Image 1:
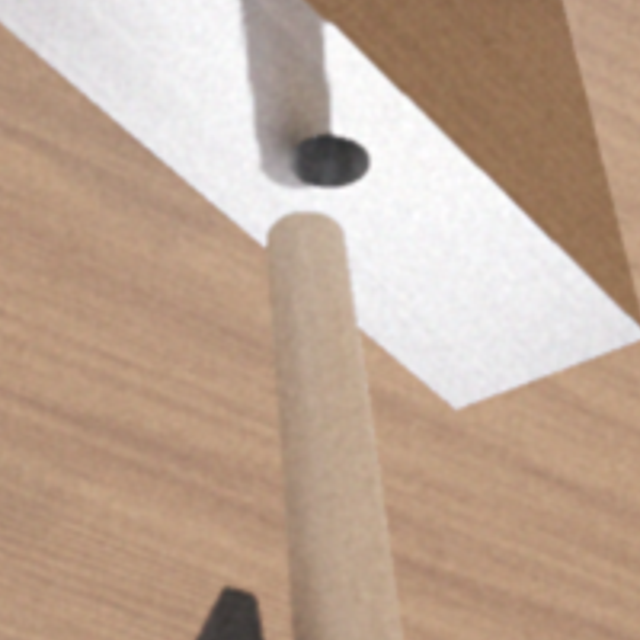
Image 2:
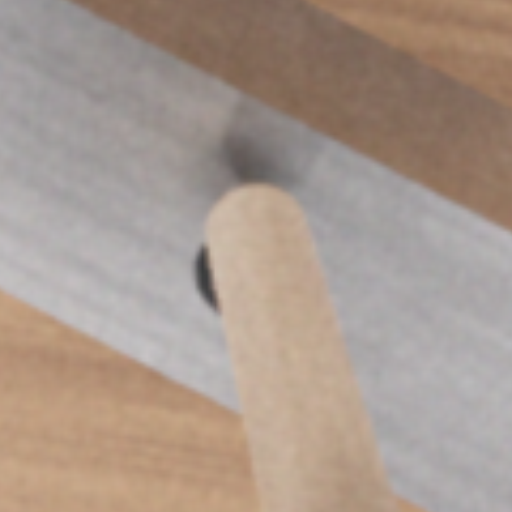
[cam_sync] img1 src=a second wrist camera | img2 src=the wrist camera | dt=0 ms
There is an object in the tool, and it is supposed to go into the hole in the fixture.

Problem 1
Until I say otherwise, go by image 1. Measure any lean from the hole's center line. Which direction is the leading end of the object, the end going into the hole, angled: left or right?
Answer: left
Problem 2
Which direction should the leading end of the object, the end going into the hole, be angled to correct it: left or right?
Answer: right
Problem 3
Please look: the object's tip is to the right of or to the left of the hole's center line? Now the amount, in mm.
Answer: Left, 2 mm
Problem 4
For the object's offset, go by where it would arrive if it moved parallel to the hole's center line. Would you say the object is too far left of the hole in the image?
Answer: Yes
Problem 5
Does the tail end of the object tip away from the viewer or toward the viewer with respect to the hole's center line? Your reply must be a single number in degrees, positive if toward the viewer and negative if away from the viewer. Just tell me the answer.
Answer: 7
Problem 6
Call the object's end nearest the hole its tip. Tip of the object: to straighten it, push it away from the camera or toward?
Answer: Toward
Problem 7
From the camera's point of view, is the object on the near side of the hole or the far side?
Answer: The far side.
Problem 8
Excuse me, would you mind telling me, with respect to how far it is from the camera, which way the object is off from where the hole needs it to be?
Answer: Too far from the camera
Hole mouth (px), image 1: (330, 162)
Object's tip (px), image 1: (305, 239)
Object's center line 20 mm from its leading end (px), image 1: (325, 433)
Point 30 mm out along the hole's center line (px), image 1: (346, 488)
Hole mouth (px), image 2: (243, 271)
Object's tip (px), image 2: (256, 231)
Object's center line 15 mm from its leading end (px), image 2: (290, 360)
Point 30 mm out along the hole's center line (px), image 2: (312, 498)
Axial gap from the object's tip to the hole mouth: 5 mm
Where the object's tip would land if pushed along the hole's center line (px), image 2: (247, 205)
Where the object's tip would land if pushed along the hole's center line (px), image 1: (304, 195)
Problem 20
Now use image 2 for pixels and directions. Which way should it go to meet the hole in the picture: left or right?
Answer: Left
